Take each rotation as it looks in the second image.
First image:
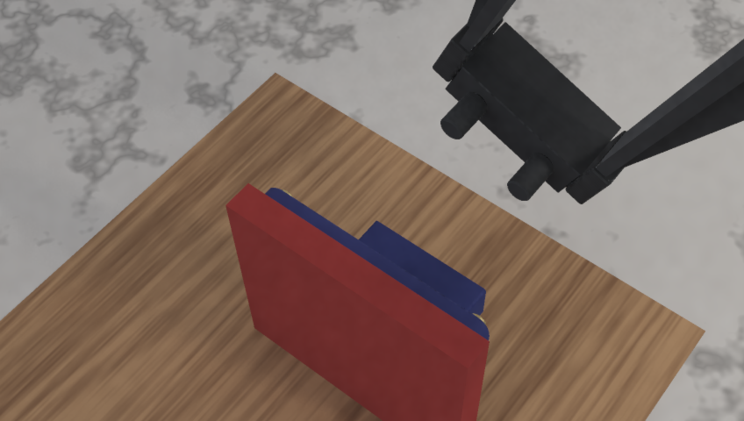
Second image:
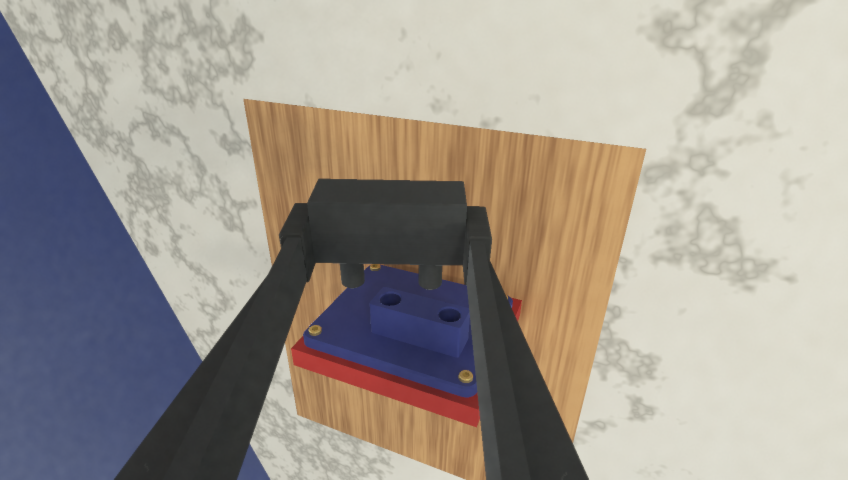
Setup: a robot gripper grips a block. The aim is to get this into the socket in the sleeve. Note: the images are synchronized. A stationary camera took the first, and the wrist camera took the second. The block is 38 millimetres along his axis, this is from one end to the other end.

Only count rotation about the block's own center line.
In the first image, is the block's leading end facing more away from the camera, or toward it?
toward

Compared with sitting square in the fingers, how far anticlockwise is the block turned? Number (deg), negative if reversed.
0
